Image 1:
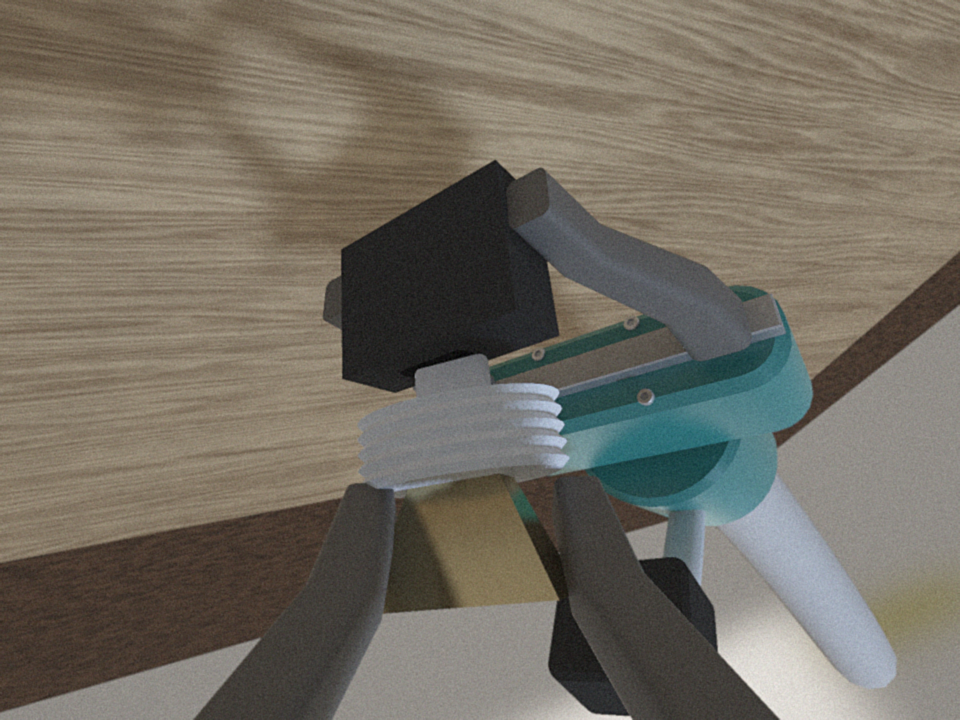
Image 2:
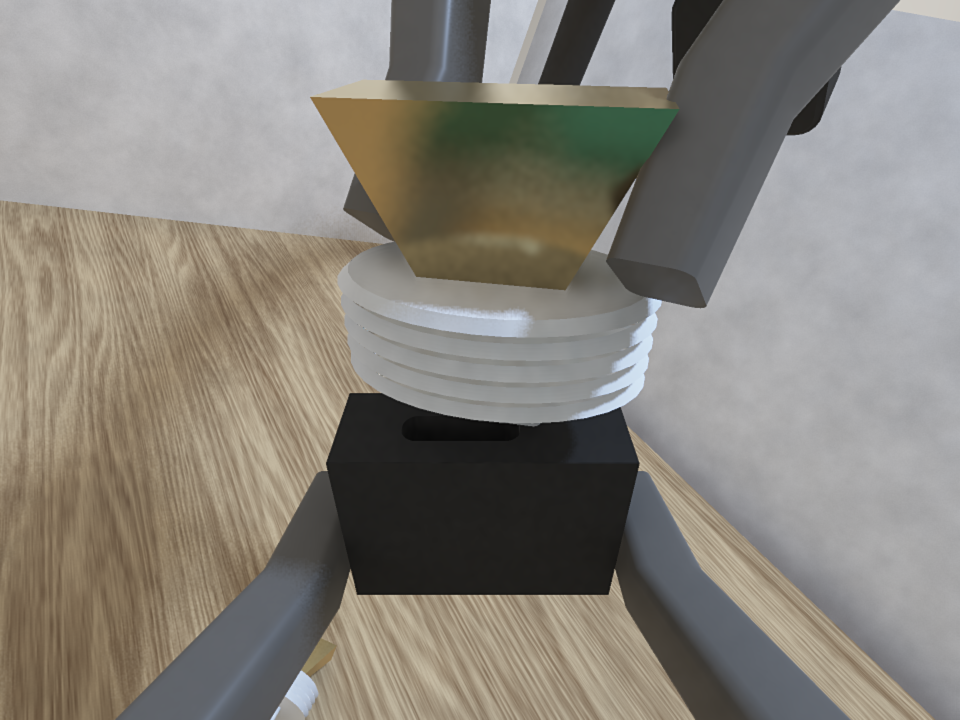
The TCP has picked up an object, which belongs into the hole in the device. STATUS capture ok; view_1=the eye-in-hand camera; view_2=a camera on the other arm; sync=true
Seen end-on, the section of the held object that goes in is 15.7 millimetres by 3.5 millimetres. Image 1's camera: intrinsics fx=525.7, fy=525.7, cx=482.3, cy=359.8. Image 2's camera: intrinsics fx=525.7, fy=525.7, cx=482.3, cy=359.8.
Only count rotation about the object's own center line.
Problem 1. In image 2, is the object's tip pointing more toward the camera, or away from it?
Away

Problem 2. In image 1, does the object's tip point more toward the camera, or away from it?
Away

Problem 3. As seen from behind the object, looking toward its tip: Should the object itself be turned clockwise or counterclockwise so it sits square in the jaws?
Clockwise
